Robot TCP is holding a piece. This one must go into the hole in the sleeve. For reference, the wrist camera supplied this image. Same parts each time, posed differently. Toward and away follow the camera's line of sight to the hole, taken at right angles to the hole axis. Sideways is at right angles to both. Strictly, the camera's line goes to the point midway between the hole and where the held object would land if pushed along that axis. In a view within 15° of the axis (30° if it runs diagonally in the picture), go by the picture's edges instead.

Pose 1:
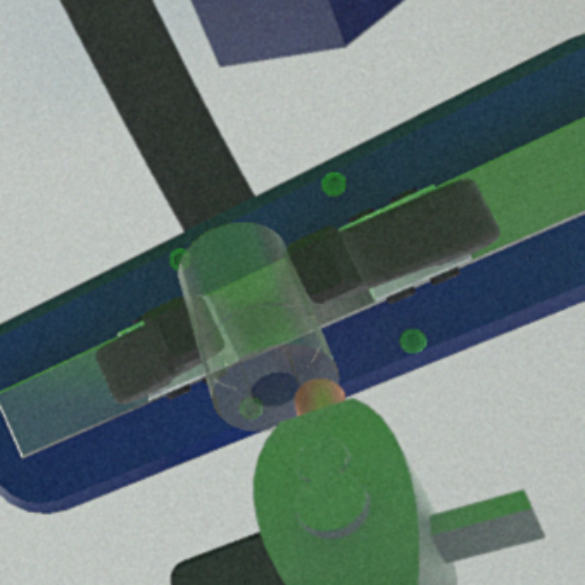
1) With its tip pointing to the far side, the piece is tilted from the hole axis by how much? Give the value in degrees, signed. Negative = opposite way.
2.6
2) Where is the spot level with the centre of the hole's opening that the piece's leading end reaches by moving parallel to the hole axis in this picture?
[312, 378]

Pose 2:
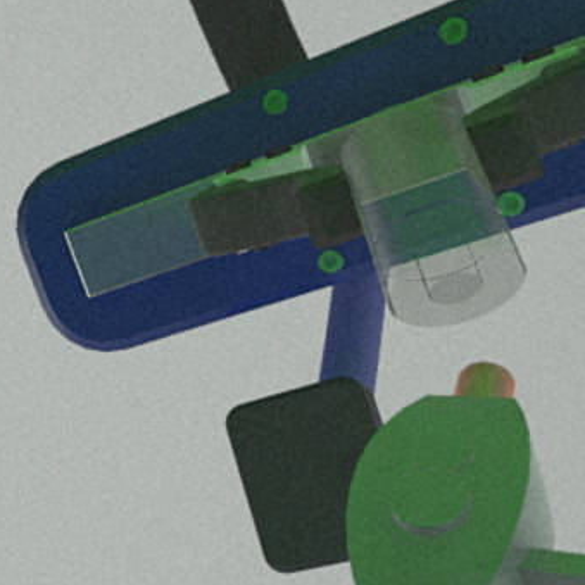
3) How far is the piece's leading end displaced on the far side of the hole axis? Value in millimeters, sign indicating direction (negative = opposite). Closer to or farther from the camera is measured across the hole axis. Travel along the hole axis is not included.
-1.3
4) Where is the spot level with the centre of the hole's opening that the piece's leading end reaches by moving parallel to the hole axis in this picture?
[453, 283]

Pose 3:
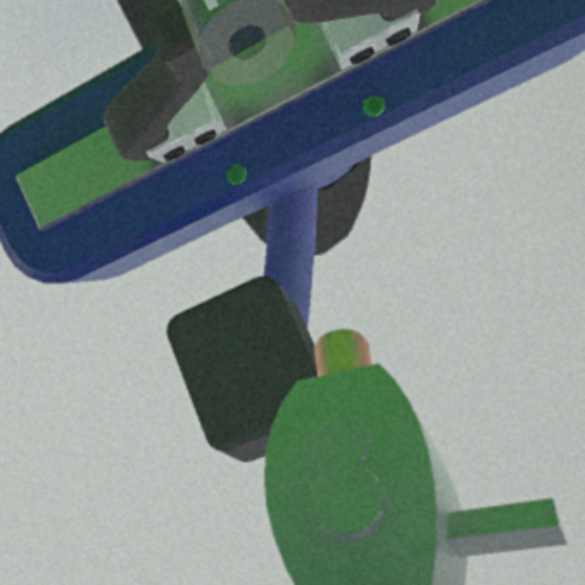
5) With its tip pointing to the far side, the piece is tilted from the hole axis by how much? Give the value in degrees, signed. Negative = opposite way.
-9.1
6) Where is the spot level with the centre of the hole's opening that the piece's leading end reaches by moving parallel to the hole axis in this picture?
[223, 52]

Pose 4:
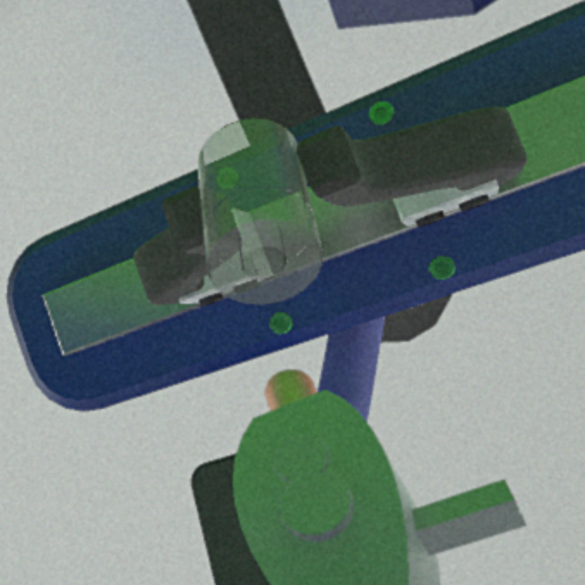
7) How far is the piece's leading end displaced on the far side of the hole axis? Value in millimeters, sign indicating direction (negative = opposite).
-1.6
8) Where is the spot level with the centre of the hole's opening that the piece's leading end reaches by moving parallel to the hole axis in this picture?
[266, 253]

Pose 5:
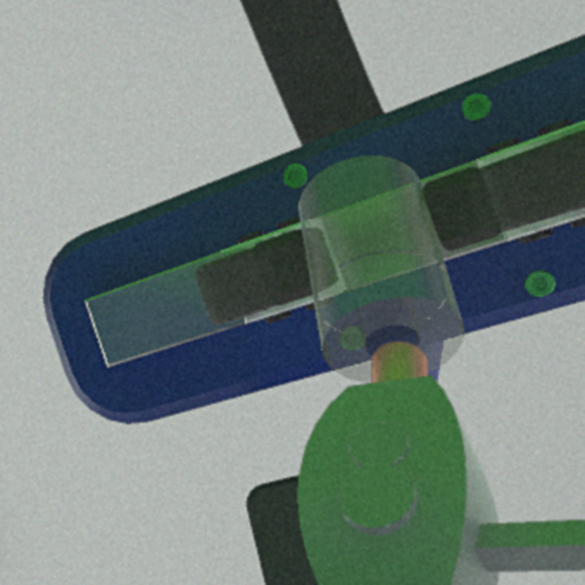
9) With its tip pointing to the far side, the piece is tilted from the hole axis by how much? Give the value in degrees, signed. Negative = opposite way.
-1.9
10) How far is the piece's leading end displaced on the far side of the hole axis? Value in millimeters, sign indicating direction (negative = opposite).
-1.7
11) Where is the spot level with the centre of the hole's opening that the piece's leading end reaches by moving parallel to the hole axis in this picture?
[393, 332]

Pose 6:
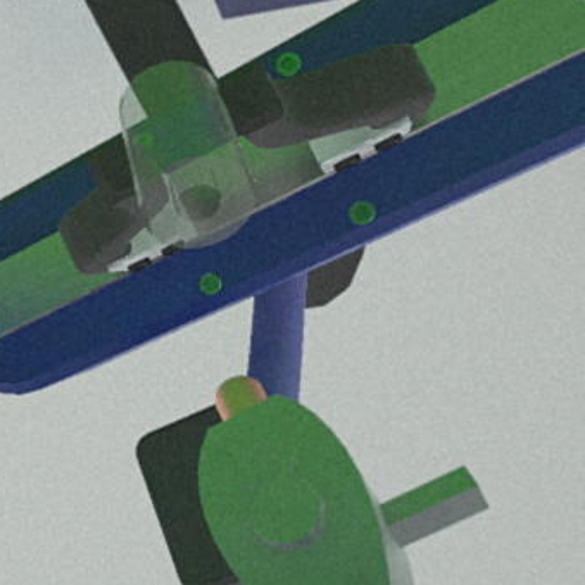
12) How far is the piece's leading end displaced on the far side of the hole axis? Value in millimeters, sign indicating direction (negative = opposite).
7.0
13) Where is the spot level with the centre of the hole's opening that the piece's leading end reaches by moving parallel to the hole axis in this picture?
[195, 248]

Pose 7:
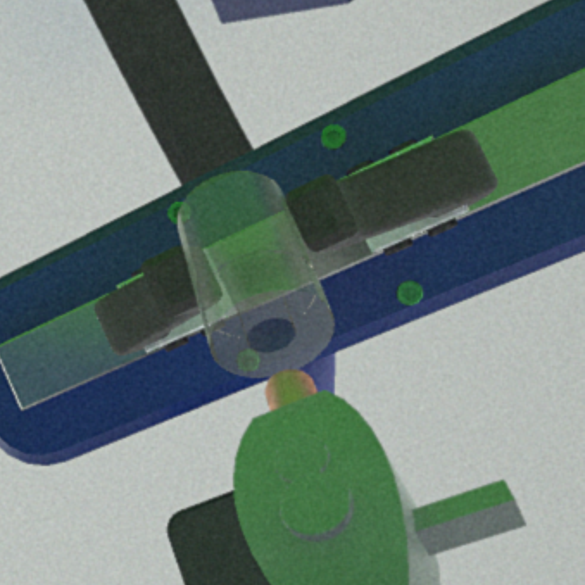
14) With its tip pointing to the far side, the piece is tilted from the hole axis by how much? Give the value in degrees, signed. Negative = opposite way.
0.0
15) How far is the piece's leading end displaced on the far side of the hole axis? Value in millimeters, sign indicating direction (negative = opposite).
0.0
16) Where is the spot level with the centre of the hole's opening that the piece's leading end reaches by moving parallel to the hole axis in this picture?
[271, 335]

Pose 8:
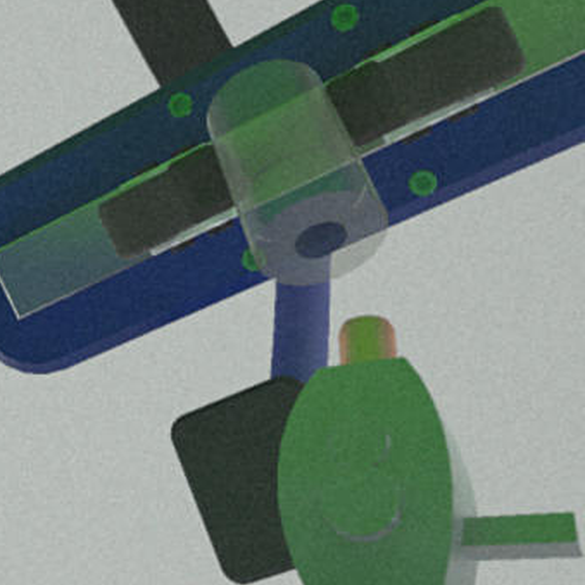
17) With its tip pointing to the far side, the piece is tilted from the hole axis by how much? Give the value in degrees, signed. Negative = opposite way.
-6.4
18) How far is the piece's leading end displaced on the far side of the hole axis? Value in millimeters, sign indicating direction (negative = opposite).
1.0
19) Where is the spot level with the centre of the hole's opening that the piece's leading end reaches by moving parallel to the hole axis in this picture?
[330, 243]
